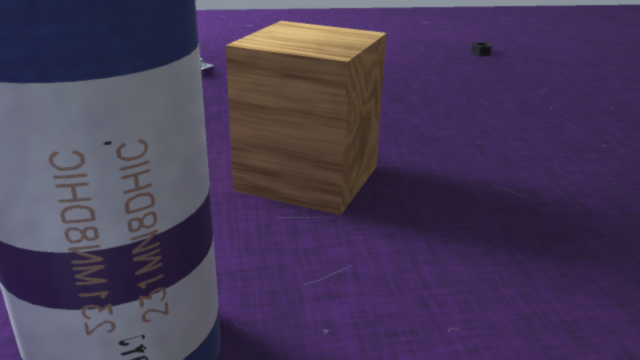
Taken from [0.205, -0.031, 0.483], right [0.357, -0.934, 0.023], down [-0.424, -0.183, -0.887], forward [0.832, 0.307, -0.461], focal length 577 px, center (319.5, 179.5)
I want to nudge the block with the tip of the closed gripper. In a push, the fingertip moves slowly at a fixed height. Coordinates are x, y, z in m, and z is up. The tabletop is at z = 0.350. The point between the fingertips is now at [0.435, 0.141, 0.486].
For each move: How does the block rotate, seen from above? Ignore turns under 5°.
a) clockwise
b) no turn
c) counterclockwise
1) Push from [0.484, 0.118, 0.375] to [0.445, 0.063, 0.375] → a
